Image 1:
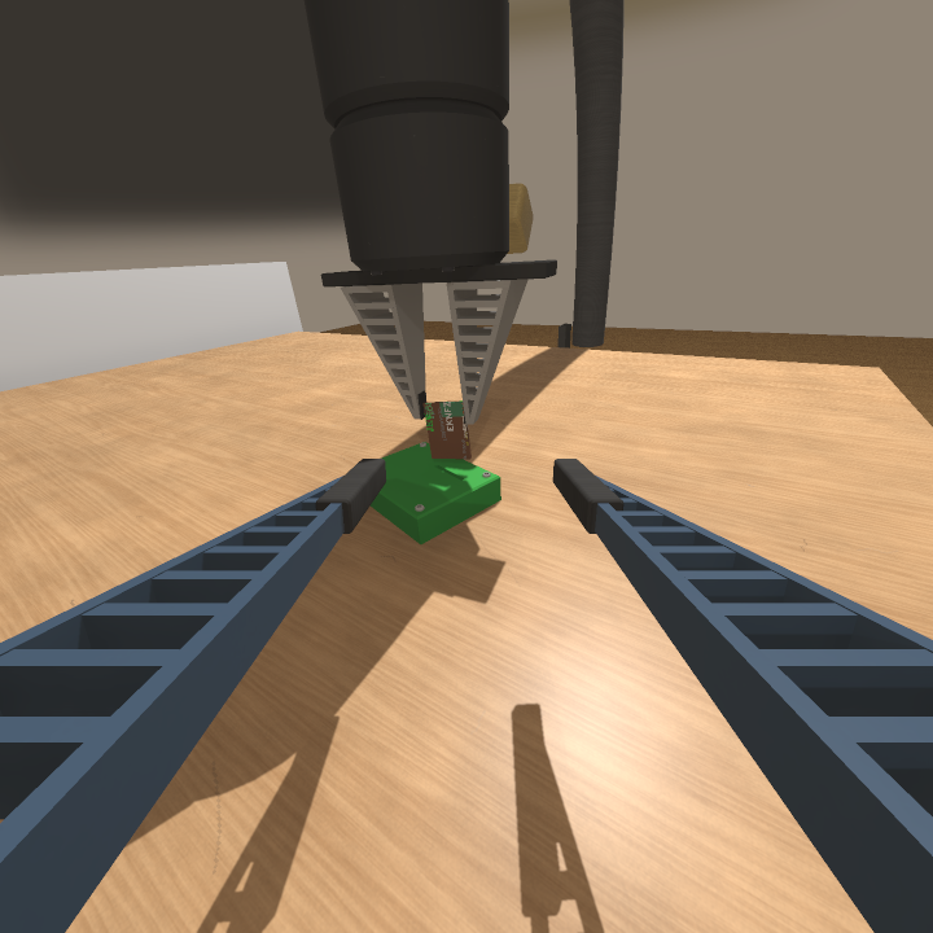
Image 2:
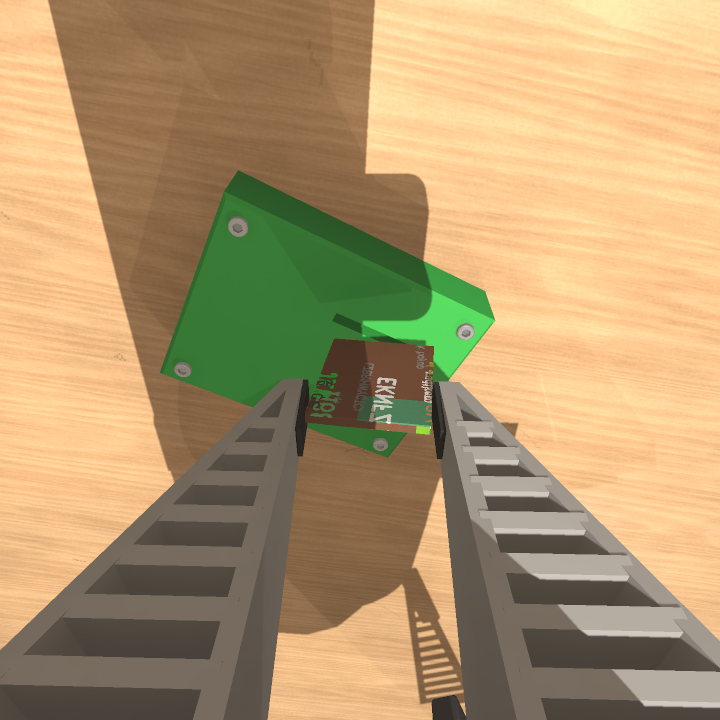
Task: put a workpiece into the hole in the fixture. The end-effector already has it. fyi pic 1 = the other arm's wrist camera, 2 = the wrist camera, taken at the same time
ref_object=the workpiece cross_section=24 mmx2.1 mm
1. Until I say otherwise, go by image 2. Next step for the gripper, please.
Swing the workpiece's rear end 6.5° to the right and 7.0° away from the viewer, pivoting on its leading end. Turn it 26.5° clockwise, as seen from its rear end. Shift the workpiece 1.4 mm to the left and 2.4 mm away from the viewer. Then push it straight in.
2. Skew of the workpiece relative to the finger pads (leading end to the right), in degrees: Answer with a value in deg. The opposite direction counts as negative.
6.8
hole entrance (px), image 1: (448, 472)
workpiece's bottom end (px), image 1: (451, 458)
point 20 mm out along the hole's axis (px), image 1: (445, 439)
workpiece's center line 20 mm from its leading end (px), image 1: (446, 423)
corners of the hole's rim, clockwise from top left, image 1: (433, 466), (437, 464), (464, 478), (461, 480)
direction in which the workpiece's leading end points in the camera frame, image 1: [0.12, 0.93, 0.34]
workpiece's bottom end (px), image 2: (383, 345)
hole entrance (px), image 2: (377, 336)
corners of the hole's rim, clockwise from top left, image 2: (336, 312), (421, 350), (416, 357), (331, 320)
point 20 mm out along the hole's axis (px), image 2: (378, 385)
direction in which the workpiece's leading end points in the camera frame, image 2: [0.14, -0.49, 0.86]
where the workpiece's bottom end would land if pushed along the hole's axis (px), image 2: (383, 328)
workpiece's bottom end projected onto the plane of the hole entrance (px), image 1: (452, 470)
